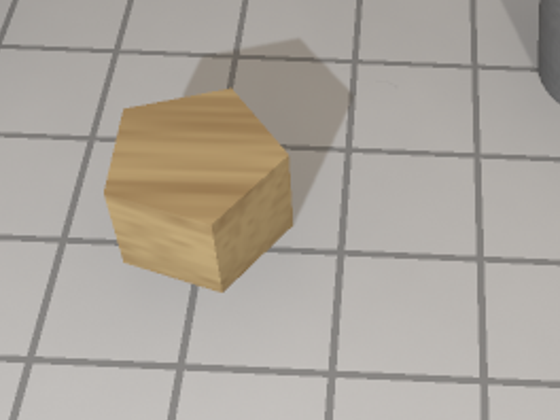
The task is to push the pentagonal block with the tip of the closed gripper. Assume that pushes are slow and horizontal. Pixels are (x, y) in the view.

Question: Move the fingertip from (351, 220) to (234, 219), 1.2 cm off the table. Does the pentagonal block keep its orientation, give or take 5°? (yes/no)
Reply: no
